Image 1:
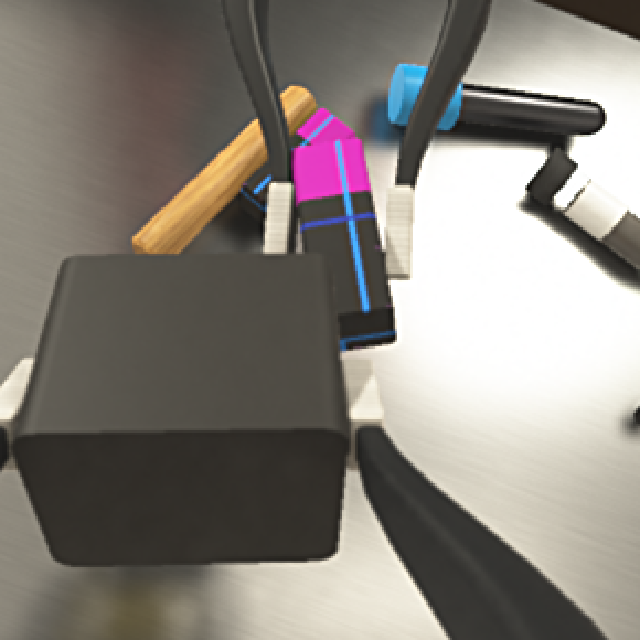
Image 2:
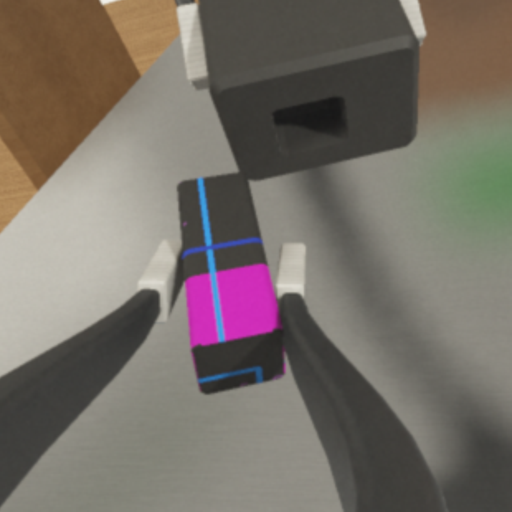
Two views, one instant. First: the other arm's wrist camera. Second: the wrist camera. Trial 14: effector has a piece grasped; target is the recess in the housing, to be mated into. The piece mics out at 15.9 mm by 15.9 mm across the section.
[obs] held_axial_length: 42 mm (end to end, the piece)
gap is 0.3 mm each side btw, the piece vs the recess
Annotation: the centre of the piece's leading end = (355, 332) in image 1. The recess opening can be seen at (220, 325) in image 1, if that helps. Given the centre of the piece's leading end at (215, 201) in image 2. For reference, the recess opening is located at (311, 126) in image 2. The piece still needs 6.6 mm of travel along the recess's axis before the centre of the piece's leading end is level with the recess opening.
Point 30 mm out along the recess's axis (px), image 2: (341, 242)
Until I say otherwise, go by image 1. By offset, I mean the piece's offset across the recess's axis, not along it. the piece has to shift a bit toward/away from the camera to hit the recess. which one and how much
toward, 11.2 mm
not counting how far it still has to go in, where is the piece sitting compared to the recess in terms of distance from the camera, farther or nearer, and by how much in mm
farther, 11.2 mm
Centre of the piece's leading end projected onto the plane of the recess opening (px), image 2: (212, 178)
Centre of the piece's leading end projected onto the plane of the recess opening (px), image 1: (359, 359)
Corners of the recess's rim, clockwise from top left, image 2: (269, 111), (344, 94), (349, 141), (281, 156)
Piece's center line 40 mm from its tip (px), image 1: (330, 172)
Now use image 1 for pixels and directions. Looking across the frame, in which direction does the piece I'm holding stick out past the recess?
To the right.
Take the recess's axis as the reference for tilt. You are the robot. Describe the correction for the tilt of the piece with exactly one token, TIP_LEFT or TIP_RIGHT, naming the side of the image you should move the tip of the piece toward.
TIP_LEFT
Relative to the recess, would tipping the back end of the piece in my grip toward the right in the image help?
Yes
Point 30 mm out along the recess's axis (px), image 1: (227, 213)
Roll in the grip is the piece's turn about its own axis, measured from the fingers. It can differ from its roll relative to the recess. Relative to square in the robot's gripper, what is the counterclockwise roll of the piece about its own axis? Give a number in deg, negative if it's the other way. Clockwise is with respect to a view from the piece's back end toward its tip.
2
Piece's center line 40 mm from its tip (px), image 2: (239, 351)
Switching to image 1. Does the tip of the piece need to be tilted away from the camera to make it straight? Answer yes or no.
no
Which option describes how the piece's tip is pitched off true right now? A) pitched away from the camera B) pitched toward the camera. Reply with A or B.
A
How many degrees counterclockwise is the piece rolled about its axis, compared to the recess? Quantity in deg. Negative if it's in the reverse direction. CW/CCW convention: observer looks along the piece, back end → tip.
-10
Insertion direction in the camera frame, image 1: [0.03, 0.64, -0.77]
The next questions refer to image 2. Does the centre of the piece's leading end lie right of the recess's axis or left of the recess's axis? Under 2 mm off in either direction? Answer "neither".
Left
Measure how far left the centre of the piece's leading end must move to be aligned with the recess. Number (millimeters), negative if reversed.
-24.5
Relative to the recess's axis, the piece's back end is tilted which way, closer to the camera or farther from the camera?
Closer
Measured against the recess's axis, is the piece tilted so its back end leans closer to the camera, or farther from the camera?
Closer
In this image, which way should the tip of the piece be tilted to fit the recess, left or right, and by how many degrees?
Right, 3 degrees
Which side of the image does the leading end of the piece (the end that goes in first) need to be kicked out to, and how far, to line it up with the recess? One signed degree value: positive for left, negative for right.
-3°
